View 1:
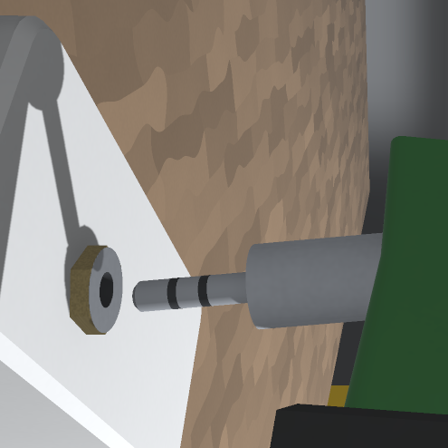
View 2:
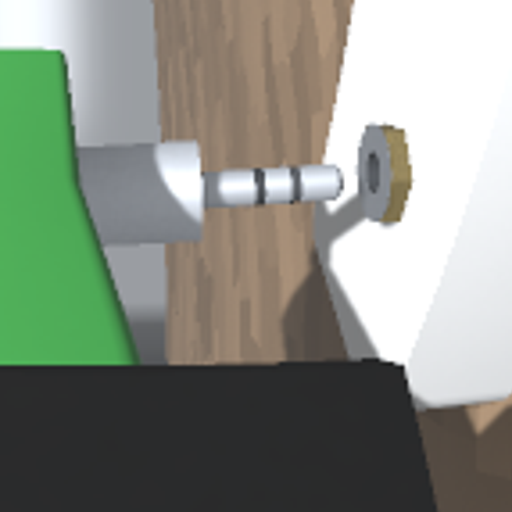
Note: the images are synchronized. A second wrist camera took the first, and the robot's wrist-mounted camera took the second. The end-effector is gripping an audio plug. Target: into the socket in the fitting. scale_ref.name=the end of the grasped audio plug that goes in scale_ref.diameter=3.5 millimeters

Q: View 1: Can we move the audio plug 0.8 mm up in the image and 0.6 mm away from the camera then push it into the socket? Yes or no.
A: No. Swing the audio plug's tail end 4.8° down in the image and 3.5° away from the camera, pivoting on its tip. Then make that move, and guide it straight in.
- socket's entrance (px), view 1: [106, 289]
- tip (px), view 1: [136, 296]
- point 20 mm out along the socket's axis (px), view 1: [280, 289]
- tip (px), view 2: [340, 181]
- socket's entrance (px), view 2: [373, 172]
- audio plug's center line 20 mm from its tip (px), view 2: [136, 194]
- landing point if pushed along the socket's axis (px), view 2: [375, 180]
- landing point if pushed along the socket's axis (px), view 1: [103, 296]
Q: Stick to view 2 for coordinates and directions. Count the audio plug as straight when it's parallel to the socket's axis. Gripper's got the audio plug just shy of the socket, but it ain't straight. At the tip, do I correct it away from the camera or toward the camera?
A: Away
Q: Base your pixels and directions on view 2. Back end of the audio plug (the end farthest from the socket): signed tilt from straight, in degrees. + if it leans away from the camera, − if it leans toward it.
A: 5.5°
